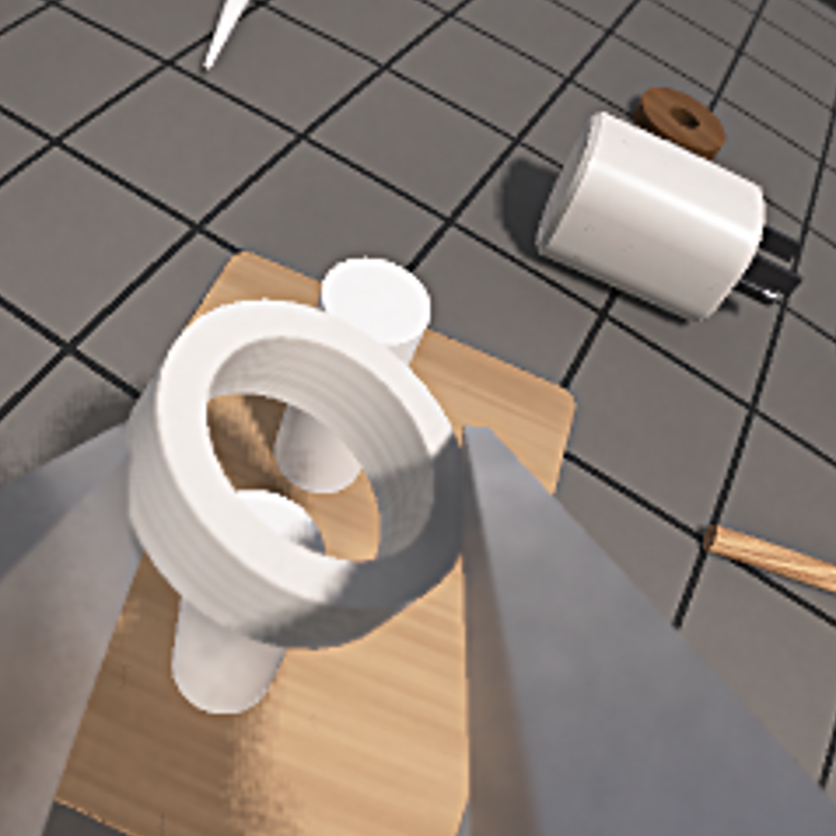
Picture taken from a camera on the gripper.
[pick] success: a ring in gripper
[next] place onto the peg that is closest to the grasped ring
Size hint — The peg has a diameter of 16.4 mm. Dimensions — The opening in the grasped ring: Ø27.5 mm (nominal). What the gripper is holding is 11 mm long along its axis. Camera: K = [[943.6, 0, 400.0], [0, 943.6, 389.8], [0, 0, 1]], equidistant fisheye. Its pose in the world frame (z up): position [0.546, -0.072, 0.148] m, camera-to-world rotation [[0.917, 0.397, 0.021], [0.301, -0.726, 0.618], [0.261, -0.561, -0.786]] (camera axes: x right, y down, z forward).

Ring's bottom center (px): [277, 494]
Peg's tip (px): [258, 551]
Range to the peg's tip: 11.3 cm
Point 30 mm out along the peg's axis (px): [302, 415]
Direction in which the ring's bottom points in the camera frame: [-0.54, 0.55, 0.63]
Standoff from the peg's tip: 0.0081 m
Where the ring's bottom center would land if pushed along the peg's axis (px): [267, 525]

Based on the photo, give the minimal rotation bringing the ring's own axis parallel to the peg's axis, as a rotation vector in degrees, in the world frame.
[10, -15, 0]

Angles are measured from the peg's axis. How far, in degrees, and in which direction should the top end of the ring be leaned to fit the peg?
16.4° to the left

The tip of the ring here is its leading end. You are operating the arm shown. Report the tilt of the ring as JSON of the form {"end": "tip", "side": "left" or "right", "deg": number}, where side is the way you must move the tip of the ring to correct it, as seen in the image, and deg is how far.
{"end": "tip", "side": "right", "deg": 16.4}

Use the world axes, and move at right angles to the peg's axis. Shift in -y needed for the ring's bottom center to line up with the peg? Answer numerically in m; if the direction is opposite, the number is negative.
0.0036

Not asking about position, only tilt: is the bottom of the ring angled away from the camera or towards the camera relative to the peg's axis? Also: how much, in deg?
8.5° towards

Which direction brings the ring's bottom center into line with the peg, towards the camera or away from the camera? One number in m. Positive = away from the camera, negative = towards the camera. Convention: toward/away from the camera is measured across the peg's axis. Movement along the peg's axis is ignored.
-0.0036

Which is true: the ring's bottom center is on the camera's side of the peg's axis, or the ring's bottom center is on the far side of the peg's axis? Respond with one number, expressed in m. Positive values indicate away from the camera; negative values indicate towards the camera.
0.0036

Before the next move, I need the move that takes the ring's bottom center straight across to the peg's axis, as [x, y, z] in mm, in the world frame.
[0.4, -3.6, 0.0]

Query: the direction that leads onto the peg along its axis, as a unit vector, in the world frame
[0.00, 0.00, -1.00]
